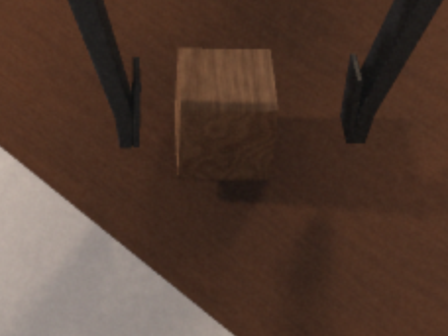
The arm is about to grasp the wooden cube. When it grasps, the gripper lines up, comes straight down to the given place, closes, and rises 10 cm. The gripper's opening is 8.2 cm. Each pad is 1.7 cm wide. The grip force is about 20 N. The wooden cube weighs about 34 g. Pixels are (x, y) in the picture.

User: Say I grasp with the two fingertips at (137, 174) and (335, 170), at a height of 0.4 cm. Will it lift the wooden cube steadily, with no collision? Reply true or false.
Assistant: true
